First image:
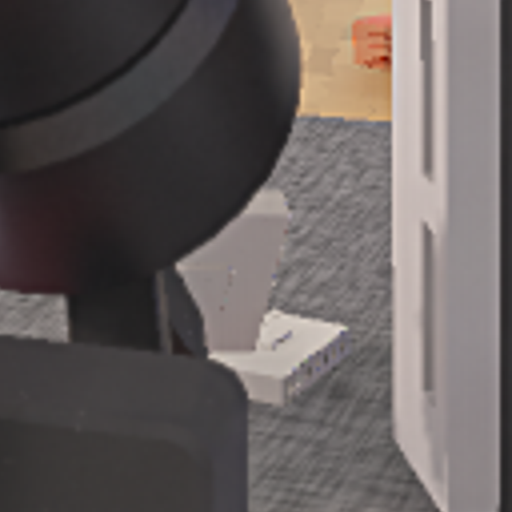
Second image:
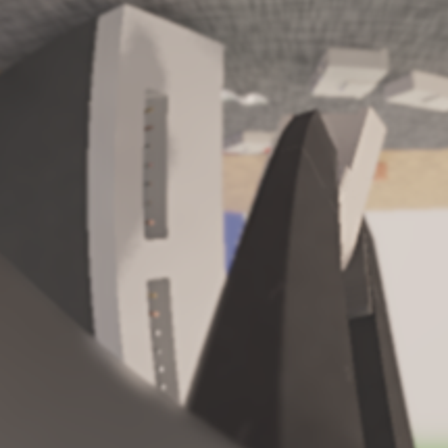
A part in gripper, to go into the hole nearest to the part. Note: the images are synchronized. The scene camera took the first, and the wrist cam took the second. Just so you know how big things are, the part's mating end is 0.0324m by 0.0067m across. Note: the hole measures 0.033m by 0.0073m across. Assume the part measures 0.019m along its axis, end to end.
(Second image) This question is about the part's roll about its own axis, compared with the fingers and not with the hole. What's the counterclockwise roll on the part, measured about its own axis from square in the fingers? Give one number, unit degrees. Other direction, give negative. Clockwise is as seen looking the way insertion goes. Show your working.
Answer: Across its leading end, its midline runs from (236, 282) to (290, 123)
Square in the fingers, that would run from (218, 268) to (302, 141)
So it's rolled about 20° counterclockwise
So: +20

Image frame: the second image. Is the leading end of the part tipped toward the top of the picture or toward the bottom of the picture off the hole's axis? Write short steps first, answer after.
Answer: Leading end at (263, 198)
10 mm back along its center line: (307, 202)
If it were straight, that would be at (310, 195)
The difference has a component of 6.3 px toward the bottom of the picture
At about 5.78 px/mm, that's 6.3 / 5.78 = 1.1 mm
Its rear end leans asin(1.1 / 10) = 6° that way, so its leading end points toward the top of the picture
So: up

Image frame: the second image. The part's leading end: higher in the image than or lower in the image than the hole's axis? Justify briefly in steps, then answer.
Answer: Leading end at (263, 198), hole at (155, 164)
Gap along the axis ≈ 28.8 mm
Pushed straight in, it lands at (157, 207)
Its miss has a component of 43.4 px toward the bottom of the picture
Scale that way ≈ 4.59 px/mm
Offset = 43.4 / 4.59 = 9.5 mm
So: lower

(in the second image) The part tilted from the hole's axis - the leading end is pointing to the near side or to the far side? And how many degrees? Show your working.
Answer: If it were straight, the part would be seen about 55° from end-on
It's seen about 50° from end-on
Its rear end leans 55 - 50 = 5° to the near side, so its leading end points to the far side
So: 5 degrees to the far side

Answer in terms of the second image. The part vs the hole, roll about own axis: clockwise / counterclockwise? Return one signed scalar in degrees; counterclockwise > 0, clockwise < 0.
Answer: -22

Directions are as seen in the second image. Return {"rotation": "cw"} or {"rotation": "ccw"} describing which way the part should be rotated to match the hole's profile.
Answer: {"rotation": "ccw"}
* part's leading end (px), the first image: (269, 273)
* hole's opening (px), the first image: (427, 313)
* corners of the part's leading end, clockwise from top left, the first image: (283, 190), (292, 215), (255, 354), (247, 328)
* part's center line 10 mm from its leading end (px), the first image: (214, 273)
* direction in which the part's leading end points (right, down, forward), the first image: [0.98, 0.05, 0.20]
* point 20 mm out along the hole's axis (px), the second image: (224, 152)
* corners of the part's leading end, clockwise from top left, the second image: (281, 114), (298, 132), (247, 287), (224, 277)
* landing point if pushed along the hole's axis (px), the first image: (426, 261)
